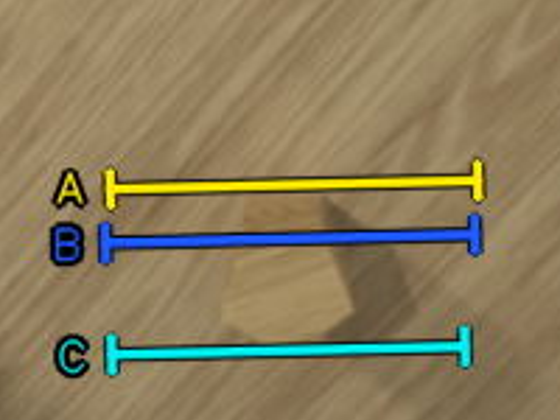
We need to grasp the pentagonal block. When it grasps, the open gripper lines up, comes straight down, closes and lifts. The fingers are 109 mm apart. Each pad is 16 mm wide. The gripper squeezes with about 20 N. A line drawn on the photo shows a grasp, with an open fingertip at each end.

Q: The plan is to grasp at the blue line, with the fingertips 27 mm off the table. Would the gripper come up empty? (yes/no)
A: no
